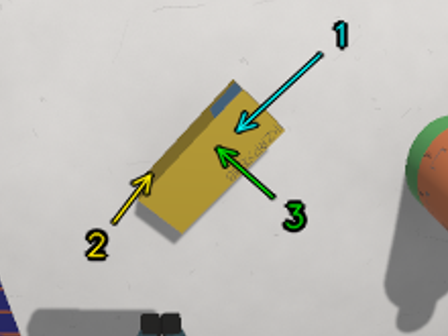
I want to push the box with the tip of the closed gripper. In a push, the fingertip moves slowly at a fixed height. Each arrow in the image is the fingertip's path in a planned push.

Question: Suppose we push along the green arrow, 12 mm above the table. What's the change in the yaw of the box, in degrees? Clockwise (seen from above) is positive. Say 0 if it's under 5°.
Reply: -29
